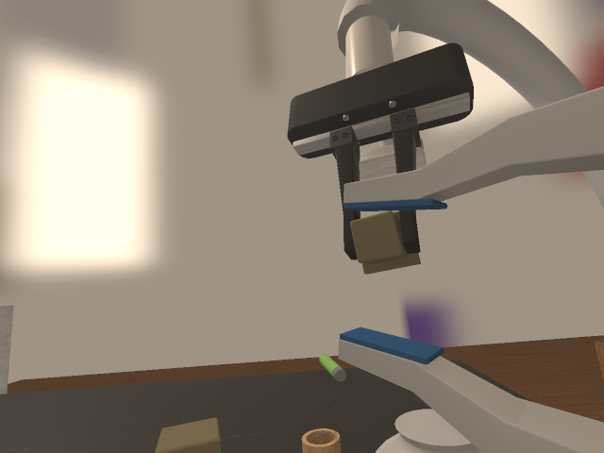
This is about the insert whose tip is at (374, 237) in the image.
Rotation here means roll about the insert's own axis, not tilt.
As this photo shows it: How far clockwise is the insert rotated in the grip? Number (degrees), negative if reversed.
-5
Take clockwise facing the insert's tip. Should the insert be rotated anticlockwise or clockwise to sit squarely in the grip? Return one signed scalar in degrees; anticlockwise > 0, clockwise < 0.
-5
